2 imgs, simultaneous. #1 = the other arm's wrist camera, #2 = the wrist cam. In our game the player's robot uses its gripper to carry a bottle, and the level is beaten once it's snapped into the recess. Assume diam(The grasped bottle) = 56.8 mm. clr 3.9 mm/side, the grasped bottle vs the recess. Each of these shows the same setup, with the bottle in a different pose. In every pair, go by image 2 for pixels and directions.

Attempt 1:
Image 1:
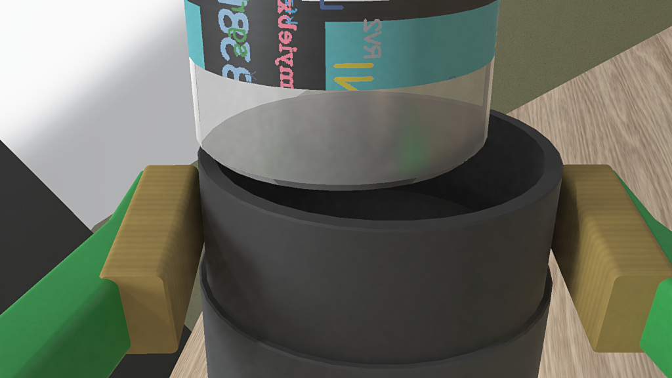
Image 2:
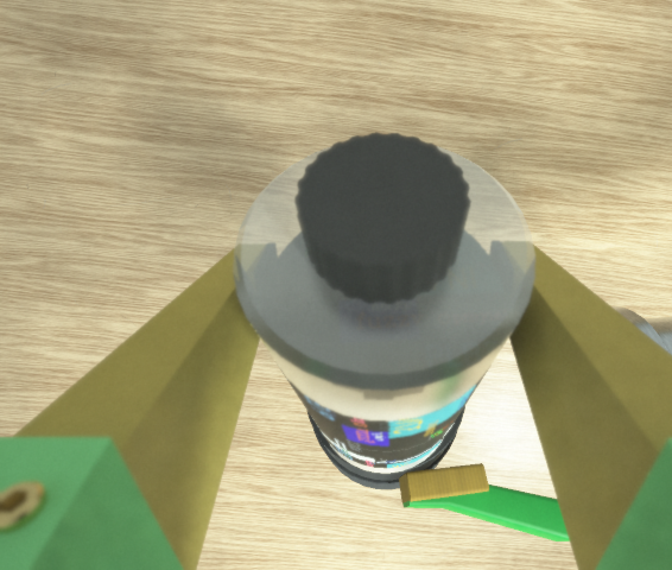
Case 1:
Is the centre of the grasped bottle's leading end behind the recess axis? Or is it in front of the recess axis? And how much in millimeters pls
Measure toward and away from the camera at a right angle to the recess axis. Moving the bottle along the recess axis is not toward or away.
In front, 7 mm
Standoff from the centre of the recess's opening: 2 mm

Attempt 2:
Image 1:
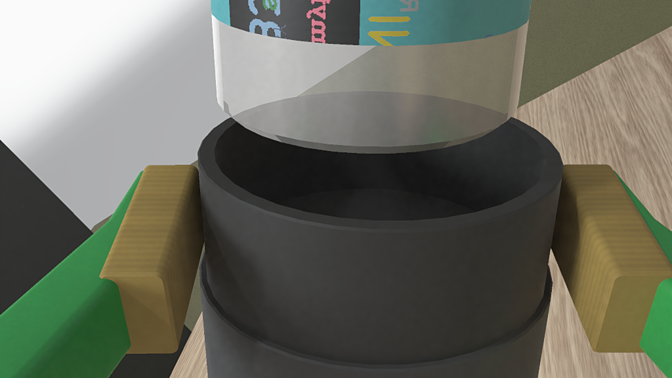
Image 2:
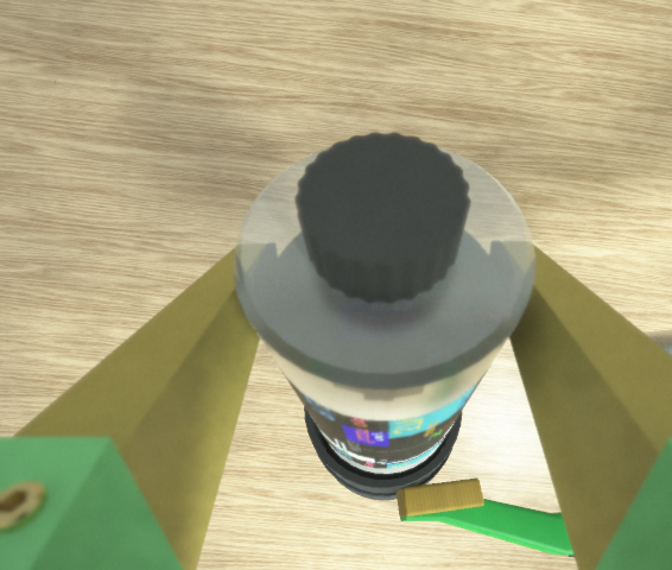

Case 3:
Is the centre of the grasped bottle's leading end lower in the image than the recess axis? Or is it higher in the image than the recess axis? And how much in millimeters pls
Lower, 3 mm
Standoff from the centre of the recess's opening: 9 mm

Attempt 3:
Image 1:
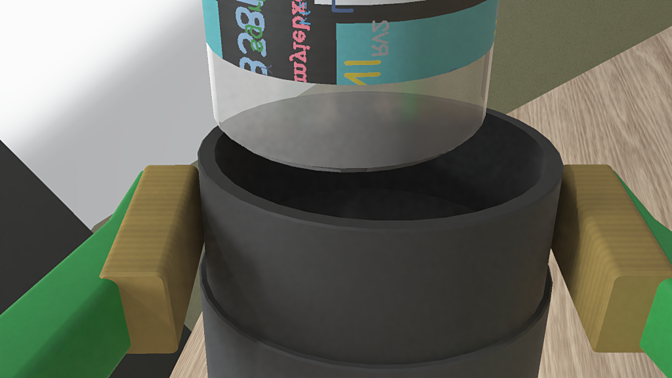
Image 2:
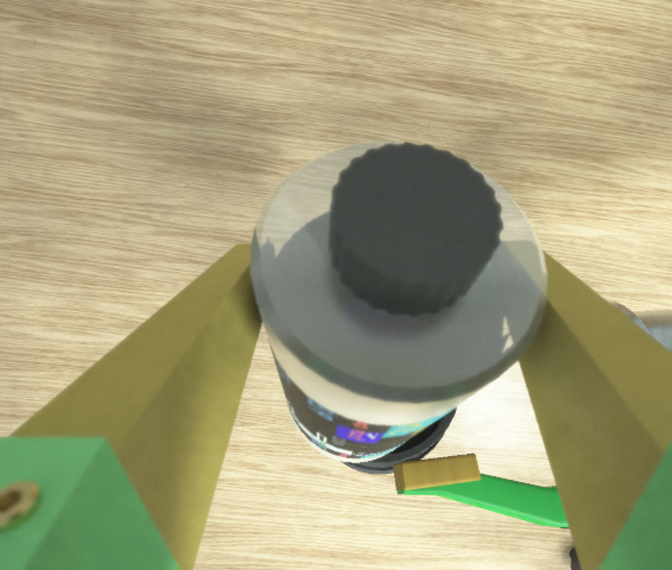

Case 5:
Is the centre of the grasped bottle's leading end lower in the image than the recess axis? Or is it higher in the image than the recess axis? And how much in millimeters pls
Lower, 7 mm
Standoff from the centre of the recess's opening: 3 mm

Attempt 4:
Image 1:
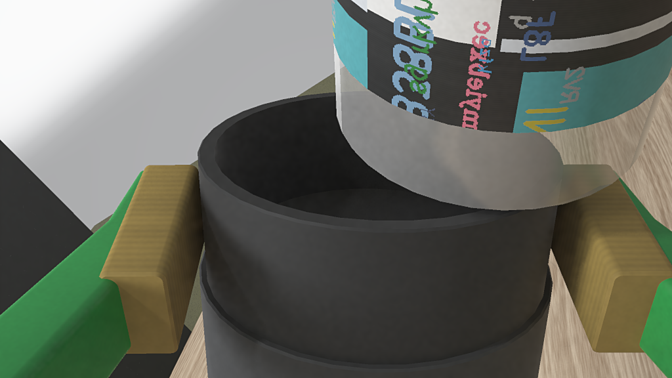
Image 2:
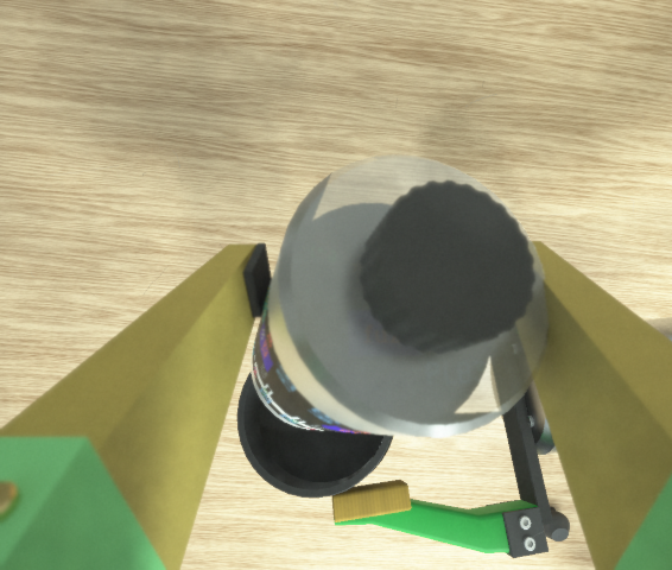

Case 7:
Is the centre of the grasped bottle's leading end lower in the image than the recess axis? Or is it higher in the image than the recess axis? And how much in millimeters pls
Higher, 20 mm
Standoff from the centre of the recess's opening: 9 mm

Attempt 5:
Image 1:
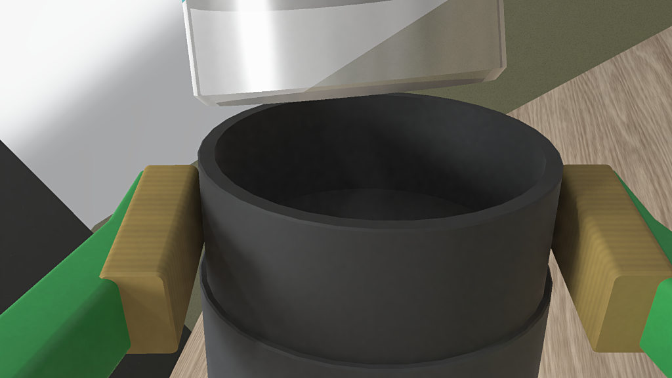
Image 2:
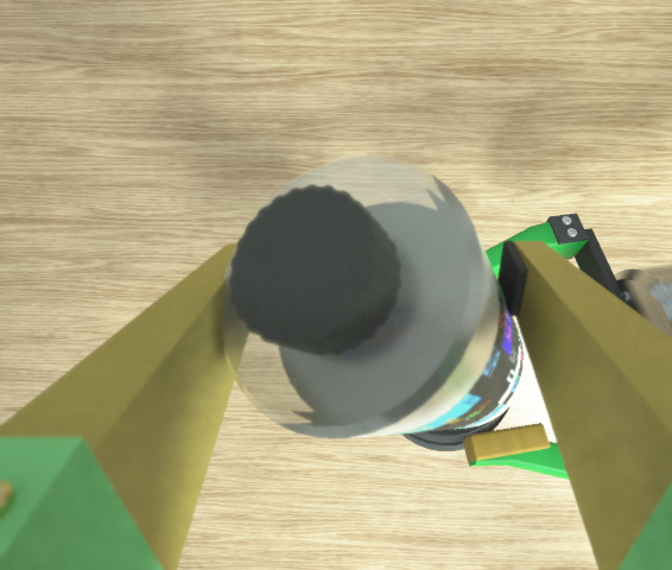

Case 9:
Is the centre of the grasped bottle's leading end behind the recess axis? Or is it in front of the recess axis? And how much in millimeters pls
In front, 4 mm
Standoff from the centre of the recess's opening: 12 mm

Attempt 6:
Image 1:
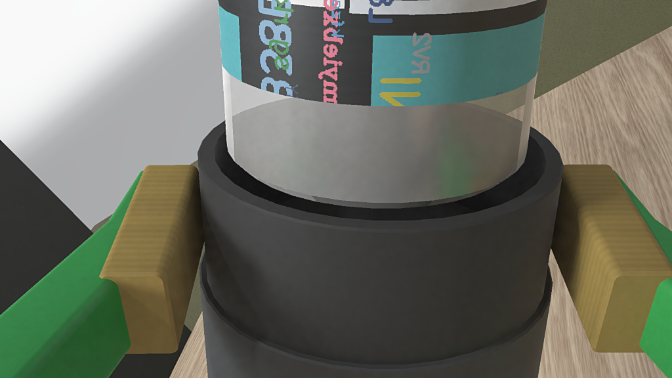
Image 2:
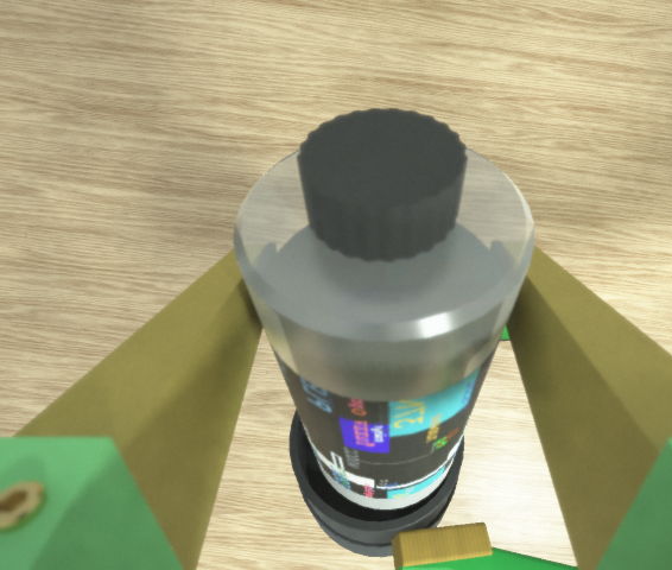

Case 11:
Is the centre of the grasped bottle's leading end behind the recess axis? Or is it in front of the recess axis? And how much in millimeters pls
In front, 1 mm
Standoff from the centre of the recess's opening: 1 mm
